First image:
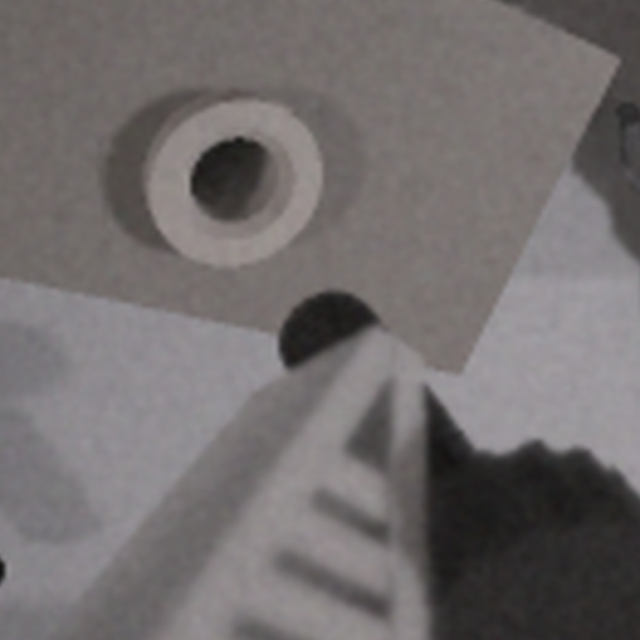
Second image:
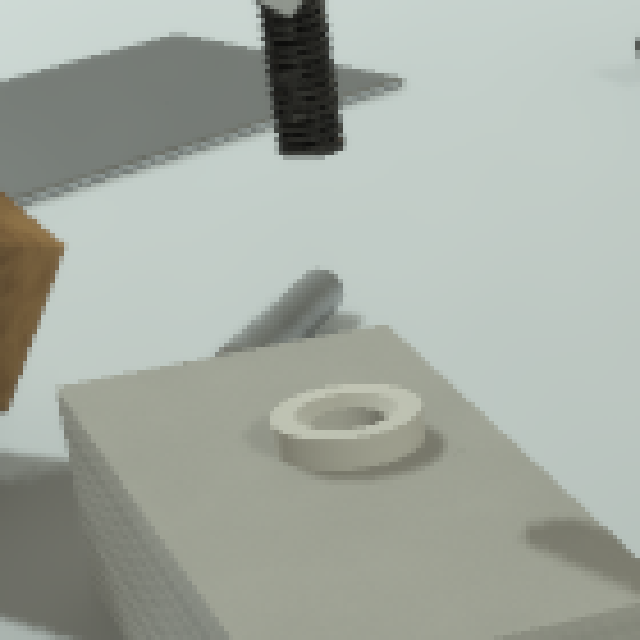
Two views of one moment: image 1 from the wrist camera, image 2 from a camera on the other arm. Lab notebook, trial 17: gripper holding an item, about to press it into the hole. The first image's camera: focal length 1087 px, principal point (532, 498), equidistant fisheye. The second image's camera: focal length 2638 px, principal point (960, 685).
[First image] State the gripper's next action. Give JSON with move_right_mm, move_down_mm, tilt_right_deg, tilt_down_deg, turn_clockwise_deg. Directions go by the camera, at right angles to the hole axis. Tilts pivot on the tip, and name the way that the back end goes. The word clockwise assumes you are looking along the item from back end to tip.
{"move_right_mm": 0.3, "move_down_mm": 0.0, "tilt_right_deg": -1, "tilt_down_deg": 0, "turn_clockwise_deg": 0}
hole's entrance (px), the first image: (237, 185)
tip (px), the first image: (326, 335)
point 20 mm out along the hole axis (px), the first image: (288, 267)
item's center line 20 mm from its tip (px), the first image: (425, 487)
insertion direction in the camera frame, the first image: [-0.44, -0.58, 0.68]
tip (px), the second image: (311, 149)
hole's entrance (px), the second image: (346, 411)
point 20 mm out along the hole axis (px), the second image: (323, 251)
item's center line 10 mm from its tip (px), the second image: (299, 62)
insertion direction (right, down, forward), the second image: [0.02, 0.88, 0.47]
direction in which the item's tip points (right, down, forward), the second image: [0.03, 0.89, 0.46]
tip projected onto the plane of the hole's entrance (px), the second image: (348, 411)
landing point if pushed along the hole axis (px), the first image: (234, 186)
